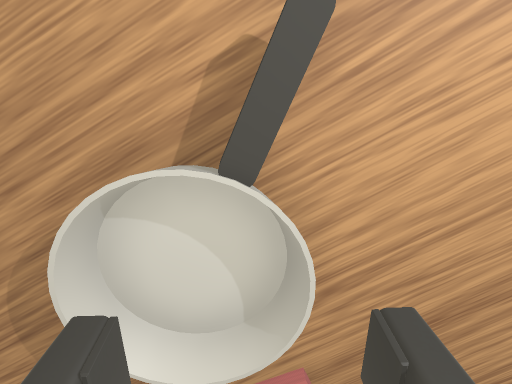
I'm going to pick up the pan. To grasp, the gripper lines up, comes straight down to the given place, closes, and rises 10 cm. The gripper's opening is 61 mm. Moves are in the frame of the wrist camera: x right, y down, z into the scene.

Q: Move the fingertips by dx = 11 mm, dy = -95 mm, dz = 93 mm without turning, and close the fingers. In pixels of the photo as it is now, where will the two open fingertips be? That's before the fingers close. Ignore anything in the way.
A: (215, 90) and (326, 90)

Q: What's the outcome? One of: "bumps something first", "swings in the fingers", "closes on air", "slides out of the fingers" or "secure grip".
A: swings in the fingers

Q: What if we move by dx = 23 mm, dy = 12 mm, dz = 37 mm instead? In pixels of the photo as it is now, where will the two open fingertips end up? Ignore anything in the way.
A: (229, 334) and (392, 329)

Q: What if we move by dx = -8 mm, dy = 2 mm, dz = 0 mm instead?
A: (92, 360) and (333, 352)
